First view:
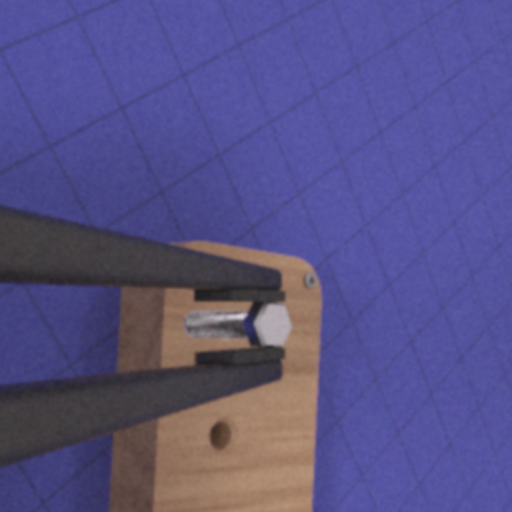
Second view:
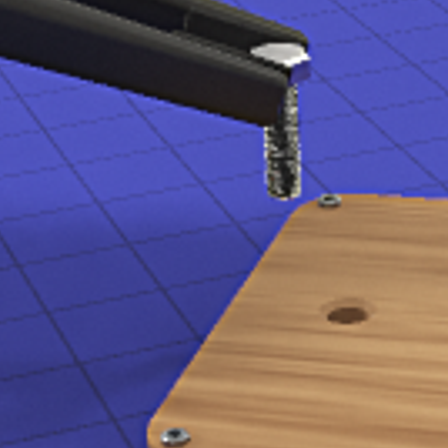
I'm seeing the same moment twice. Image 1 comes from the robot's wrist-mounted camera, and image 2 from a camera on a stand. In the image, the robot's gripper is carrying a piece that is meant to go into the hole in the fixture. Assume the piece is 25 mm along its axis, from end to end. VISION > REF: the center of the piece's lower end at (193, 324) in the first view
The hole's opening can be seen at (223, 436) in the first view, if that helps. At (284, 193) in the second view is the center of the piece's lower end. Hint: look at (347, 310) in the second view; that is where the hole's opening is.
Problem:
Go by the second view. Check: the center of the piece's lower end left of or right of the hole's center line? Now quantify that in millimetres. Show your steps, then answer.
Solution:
Tip at (284, 193), hole at (347, 310)
Gap along the axis ≈ 8.0 mm
Pushed straight in, it lands at (286, 236)
Its miss has a component of 56.9 px left
Scale that way ≈ 6.06 px/mm
Offset = 56.9 / 6.06 = 9.4 mm
Answer: left, 9.4 mm
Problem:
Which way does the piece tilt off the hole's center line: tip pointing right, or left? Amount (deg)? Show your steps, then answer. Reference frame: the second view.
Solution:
Tip at (284, 193)
20 mm back along its center line: (278, 80)
If it were straight, that would be at (277, 80)
The difference has a component of 1.1 px right
At about 6.1 px/mm, that's 1.1 / 6.1 = 0.2 mm
Its rear end leans asin(0.2 / 20) = 1° that way, so its tip points left
Answer: left, 1 degree
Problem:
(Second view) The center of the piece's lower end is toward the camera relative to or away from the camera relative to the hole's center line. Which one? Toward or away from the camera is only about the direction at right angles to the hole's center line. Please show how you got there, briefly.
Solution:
The second view: tip at (284, 193), hole at (347, 310)
The first view: tip at (193, 324), hole at (223, 436)
Let g be the gap along the axis, d the offset away from the second view's camera, and s the offset to the right in the second view
s ≈ -9.4 mm
In the second view it looks 20.2 mm out along the axis: 0.89 g + 0.45 d + 0.01 s = 20.2
In the first view it looks -23.3 mm across the axis (down is positive): -0.92 d - 0.39 s = -23.3
Solving: g = 8.0 mm, d = 29.3 mm
Answer: away
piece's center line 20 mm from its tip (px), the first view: (258, 324)
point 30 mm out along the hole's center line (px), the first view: (317, 446)
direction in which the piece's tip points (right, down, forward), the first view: [-0.82, -0.01, 0.57]
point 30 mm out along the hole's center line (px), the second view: (340, 133)
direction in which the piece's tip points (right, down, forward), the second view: [0.03, 0.85, 0.52]
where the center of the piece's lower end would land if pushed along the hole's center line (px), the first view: (170, 324)
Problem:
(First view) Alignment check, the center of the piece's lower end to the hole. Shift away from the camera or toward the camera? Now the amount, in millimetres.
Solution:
away, 18.3 mm
